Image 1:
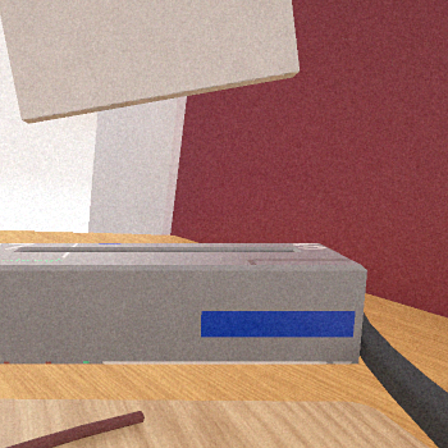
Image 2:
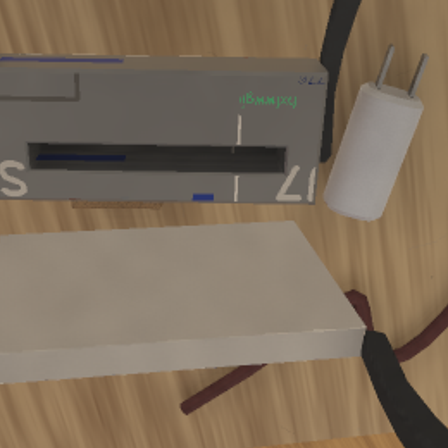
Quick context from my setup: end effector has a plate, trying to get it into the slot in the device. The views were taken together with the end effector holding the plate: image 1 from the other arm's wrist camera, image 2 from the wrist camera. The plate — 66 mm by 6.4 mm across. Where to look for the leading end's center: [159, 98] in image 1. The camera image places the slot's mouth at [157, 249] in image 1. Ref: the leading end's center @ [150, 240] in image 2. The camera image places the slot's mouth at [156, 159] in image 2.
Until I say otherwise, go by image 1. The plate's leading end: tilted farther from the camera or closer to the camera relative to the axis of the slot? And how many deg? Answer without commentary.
Closer, 4°

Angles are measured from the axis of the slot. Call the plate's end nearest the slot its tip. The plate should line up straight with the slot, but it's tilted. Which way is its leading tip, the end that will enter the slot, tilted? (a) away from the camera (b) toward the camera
b

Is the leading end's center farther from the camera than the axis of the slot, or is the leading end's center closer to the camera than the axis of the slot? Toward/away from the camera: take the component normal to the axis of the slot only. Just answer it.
Farther

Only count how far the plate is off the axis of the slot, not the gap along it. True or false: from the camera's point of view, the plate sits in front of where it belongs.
False

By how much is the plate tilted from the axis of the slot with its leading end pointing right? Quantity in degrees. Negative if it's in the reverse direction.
9
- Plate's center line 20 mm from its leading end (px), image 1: [145, 9]
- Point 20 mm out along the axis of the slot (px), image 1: [157, 163]
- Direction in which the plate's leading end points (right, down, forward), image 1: [0.16, 0.97, 0.18]
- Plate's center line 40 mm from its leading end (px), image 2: [178, 335]
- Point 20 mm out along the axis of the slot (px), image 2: [154, 183]
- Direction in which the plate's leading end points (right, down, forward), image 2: [-0.16, -0.54, 0.82]
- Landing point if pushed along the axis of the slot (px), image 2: [155, 190]
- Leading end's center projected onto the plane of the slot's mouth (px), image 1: [159, 244]

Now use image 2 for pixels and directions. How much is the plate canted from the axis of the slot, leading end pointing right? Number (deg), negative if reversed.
-10
